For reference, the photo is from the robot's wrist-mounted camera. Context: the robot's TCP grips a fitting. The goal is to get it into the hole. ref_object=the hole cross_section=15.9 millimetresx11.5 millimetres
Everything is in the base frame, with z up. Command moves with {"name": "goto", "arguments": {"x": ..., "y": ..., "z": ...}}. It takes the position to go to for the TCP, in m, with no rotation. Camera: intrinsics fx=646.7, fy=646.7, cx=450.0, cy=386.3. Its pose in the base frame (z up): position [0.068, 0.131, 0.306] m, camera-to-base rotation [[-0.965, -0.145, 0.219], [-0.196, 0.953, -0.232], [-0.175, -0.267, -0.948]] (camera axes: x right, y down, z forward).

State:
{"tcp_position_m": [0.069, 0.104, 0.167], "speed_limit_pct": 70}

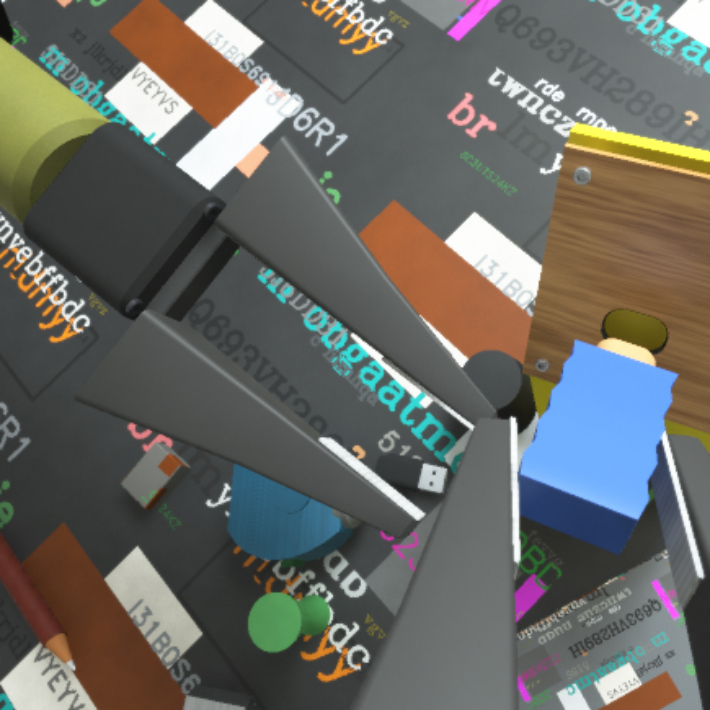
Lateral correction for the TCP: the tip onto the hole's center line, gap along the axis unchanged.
{"name": "goto", "arguments": {"x": 0.069, "y": 0.104, "z": 0.167}}

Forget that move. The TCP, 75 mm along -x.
{"name": "goto", "arguments": {"x": -0.006, "y": 0.104, "z": 0.167}}
